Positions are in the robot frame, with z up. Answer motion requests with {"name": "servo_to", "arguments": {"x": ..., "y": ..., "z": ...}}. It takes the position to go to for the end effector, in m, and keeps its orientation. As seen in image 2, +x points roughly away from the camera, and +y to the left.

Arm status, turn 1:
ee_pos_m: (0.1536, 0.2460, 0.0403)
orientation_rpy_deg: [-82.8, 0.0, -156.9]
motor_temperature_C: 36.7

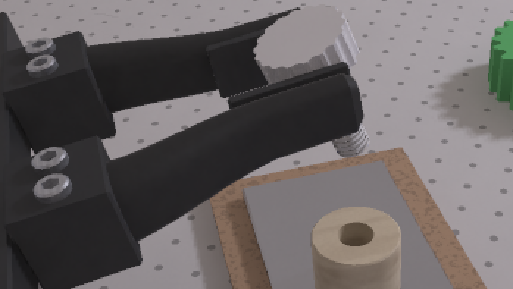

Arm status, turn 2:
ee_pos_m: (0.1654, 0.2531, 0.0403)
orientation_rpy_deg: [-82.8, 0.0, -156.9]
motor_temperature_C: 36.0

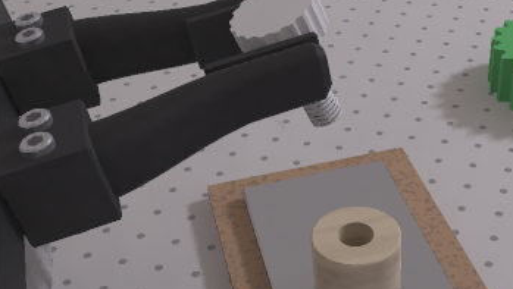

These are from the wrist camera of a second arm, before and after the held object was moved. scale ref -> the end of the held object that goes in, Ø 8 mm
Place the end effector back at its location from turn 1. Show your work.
Now at (0.1654, 0.2531, 0.0403)
Move by (-0.0118, -0.0071, 0.0000)
x: 0.1654 - 0.0118 = 0.1536
y: 0.2531 - 0.0071 = 0.2460
z: 0.0403 + 0.0000 = 0.0403
Answer: {"name": "servo_to", "arguments": {"x": 0.1536, "y": 0.2460, "z": 0.0403}}
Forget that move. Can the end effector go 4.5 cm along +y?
{"name": "servo_to", "arguments": {"x": 0.1654, "y": 0.2981, "z": 0.0403}}
